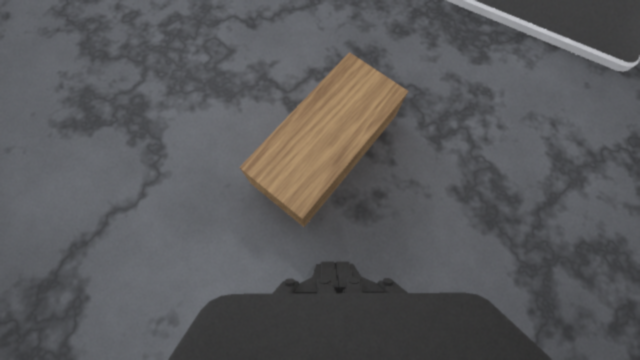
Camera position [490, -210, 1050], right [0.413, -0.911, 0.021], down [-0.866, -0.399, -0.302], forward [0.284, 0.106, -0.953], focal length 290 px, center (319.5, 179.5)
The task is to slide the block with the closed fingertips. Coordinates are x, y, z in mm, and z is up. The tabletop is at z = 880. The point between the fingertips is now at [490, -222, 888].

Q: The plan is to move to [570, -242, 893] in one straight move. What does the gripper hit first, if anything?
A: Nothing

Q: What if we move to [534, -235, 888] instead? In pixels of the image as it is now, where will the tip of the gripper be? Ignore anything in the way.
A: [386, 216]

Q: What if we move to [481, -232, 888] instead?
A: [344, 307]

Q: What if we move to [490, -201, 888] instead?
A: [298, 263]
